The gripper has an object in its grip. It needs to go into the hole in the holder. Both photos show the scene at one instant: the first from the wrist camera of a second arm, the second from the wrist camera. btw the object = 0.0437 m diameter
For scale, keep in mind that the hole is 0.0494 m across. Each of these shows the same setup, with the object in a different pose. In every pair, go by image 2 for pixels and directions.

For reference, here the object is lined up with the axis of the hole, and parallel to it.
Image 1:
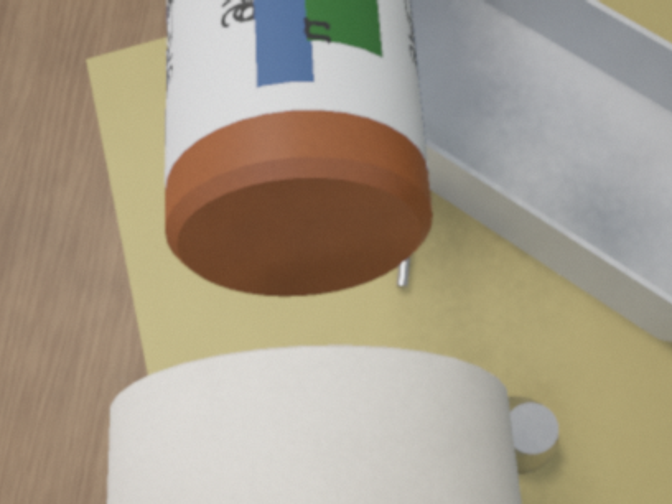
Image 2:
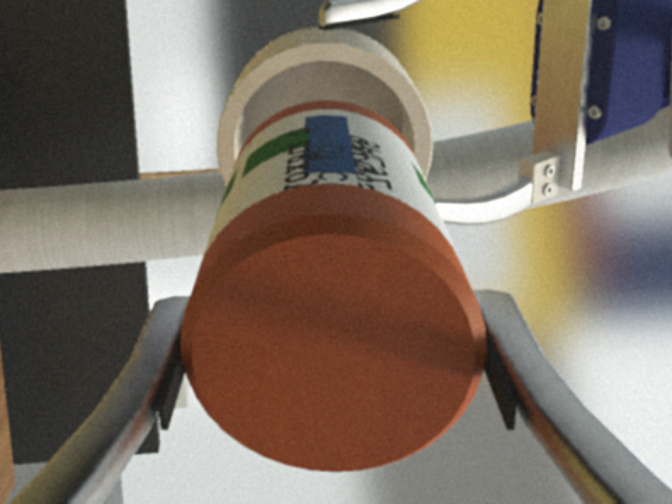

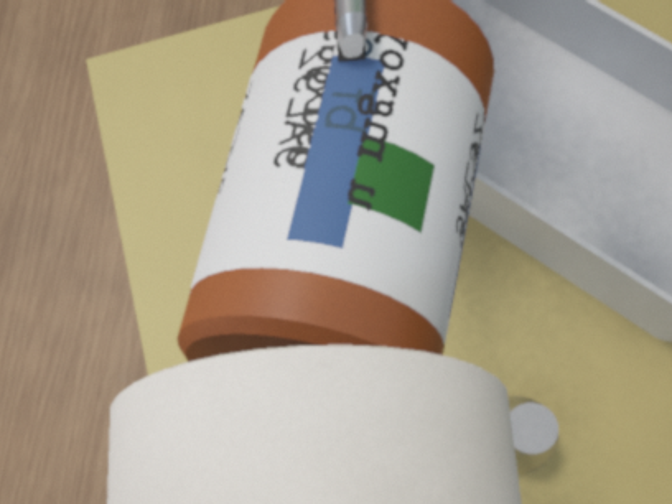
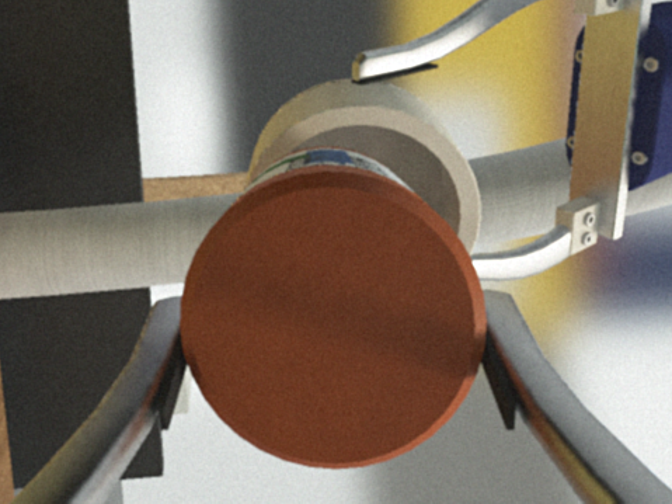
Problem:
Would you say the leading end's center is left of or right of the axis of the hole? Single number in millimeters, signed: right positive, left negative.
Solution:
-8
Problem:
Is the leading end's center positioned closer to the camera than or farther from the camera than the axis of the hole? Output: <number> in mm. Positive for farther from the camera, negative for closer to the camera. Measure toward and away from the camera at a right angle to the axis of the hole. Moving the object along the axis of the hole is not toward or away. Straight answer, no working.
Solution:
0

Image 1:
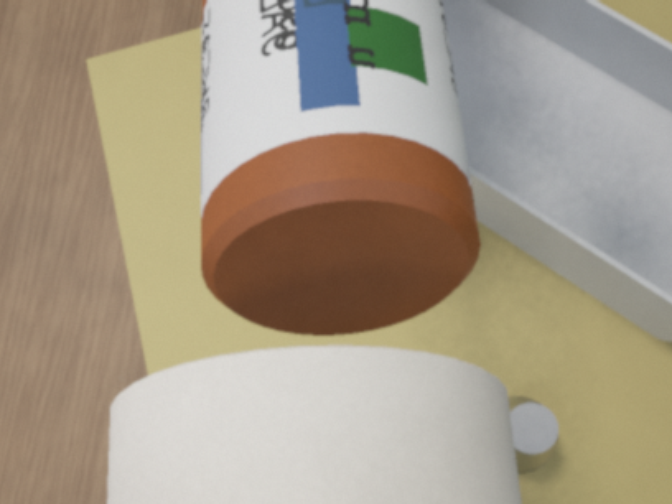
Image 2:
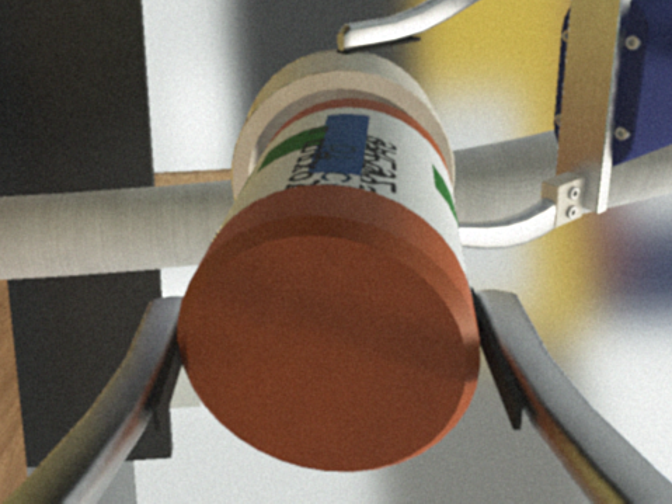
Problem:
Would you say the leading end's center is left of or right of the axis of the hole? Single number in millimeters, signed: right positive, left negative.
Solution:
3
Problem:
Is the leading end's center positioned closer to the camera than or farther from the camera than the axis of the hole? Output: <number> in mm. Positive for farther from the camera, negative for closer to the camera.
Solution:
-6

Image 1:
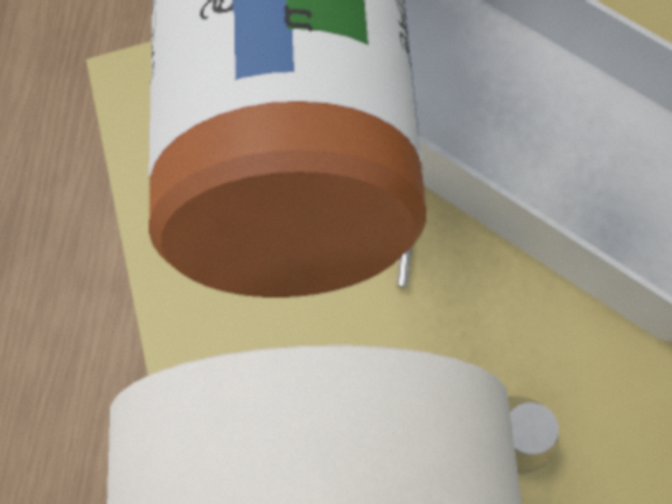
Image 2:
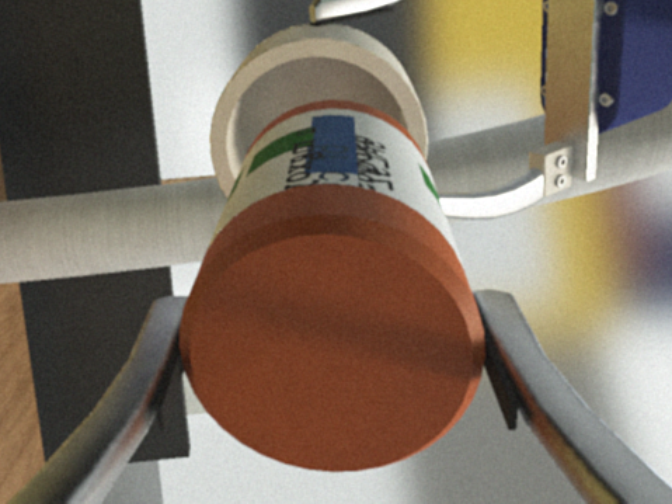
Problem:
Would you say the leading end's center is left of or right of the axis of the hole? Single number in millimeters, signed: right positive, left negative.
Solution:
5
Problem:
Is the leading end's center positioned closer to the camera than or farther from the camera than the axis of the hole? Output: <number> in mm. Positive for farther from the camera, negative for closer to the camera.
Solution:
1

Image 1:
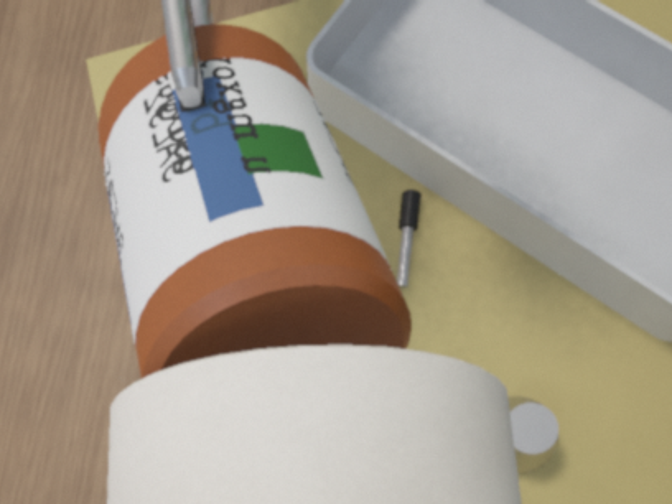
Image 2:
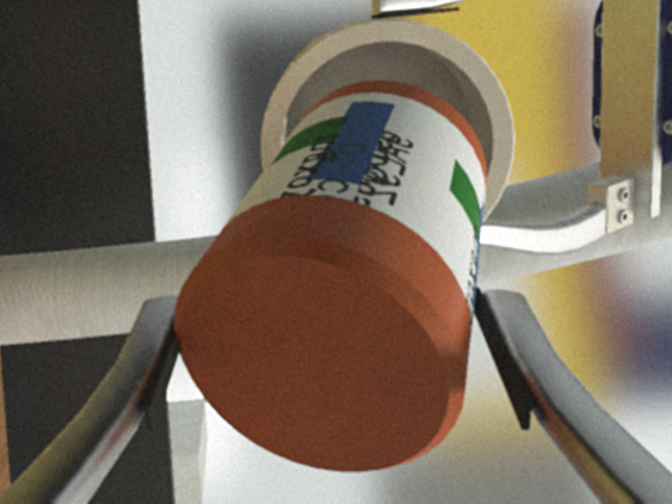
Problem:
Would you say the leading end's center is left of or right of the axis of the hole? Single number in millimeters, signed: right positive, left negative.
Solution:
-1
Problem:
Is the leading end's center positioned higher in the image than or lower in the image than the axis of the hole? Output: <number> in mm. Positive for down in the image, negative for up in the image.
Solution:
3
